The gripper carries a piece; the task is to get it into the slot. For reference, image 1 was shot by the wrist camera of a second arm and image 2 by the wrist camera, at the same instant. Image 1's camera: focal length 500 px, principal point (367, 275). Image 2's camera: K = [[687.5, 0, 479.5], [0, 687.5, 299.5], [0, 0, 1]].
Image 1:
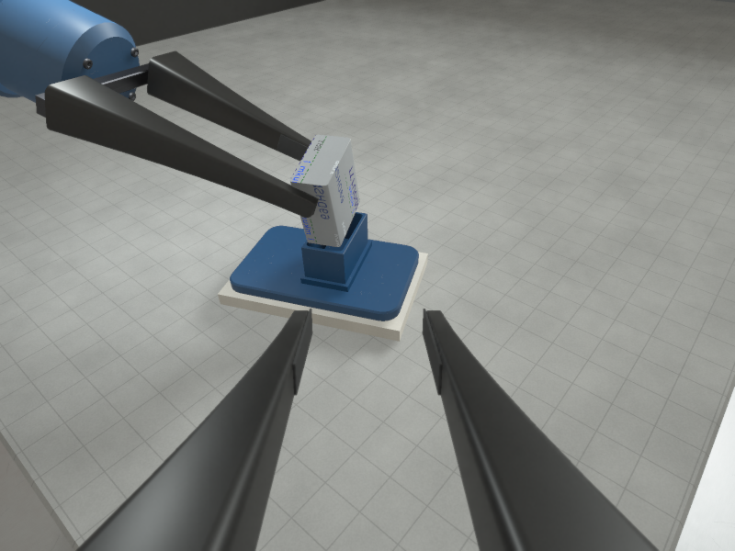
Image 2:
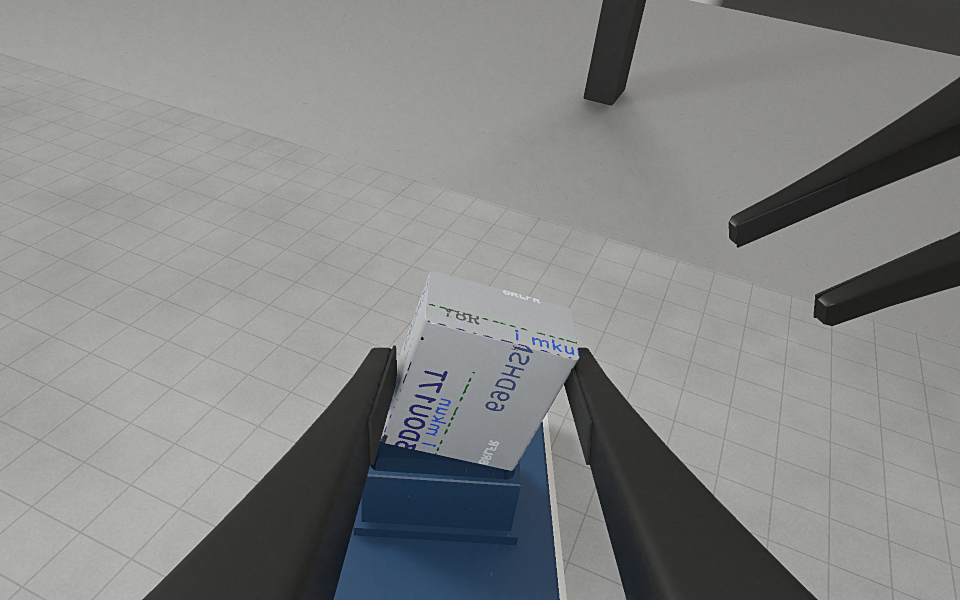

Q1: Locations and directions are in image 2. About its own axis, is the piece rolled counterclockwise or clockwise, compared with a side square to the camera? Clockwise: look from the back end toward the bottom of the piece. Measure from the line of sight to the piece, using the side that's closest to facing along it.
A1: counterclockwise
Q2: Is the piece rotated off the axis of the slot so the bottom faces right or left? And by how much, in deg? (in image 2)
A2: left, 13 degrees
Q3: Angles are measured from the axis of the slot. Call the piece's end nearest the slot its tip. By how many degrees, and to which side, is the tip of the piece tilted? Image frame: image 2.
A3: 13° to the left
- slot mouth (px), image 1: (335, 229)
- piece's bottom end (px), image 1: (334, 220)
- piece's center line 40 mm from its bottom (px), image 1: (321, 163)
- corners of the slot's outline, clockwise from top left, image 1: (330, 209), (363, 214), (341, 251), (305, 245)
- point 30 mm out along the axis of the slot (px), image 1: (332, 181)
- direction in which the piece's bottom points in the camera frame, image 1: [0.10, 0.63, 0.77]
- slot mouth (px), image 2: (443, 444)
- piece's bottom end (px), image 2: (449, 428)
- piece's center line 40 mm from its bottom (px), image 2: (499, 322)
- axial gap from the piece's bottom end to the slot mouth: 0.007 m
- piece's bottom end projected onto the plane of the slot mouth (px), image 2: (447, 444)
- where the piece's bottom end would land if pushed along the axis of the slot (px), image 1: (335, 230)
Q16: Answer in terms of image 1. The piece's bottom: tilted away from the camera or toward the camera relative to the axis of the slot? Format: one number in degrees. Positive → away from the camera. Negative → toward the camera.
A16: 12
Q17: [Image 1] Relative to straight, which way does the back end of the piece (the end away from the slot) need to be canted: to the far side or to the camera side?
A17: Far side
